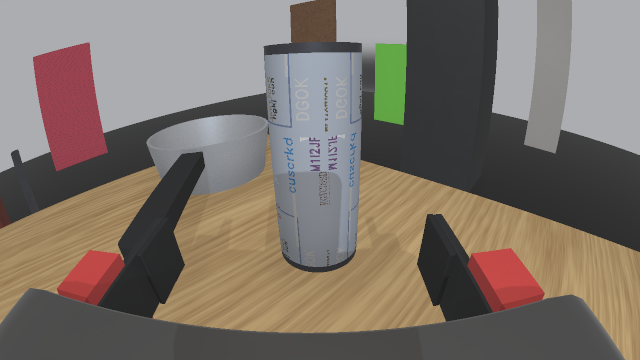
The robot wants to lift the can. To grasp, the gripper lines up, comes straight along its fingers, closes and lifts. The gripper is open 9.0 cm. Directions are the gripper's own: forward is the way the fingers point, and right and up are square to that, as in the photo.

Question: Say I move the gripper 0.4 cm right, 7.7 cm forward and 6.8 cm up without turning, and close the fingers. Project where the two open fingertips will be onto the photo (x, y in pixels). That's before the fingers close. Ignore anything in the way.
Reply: (225, 47) and (393, 42)

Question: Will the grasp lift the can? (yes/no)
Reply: yes
